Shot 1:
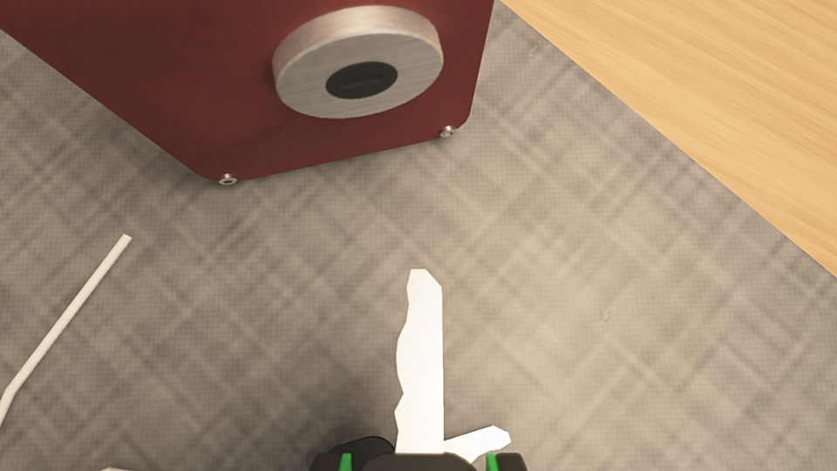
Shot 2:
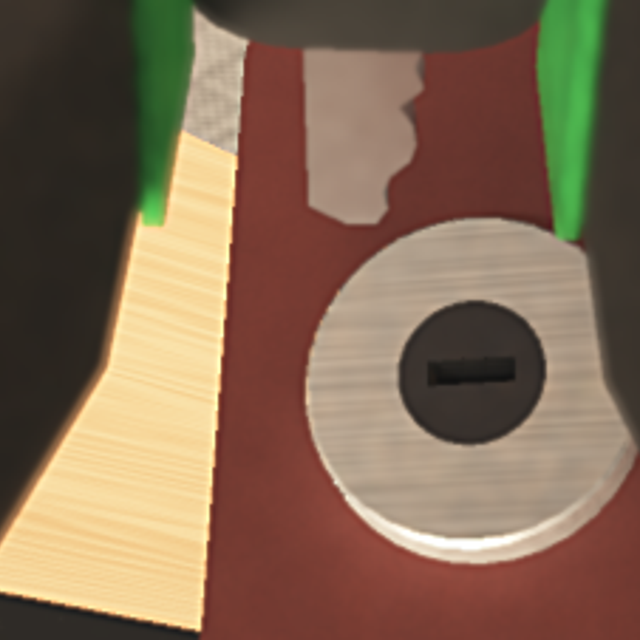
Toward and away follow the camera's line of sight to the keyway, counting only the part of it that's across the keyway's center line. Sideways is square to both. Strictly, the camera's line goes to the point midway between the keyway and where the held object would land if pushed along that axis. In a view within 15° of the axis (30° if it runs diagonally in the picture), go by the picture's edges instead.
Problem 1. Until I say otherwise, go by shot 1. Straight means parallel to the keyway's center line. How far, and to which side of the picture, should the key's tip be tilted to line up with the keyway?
13° to the left

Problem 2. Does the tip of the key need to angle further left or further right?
Further left

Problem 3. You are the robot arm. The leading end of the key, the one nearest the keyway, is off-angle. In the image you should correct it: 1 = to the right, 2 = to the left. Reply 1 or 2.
2

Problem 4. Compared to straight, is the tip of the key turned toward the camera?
No

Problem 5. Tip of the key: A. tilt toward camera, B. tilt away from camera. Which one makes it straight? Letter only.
A

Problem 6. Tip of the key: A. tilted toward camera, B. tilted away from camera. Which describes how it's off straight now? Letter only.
B

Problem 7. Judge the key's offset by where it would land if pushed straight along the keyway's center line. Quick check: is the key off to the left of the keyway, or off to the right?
It's off to the right.

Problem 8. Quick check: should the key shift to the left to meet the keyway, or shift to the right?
It should shift to the left.

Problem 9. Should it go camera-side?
No.
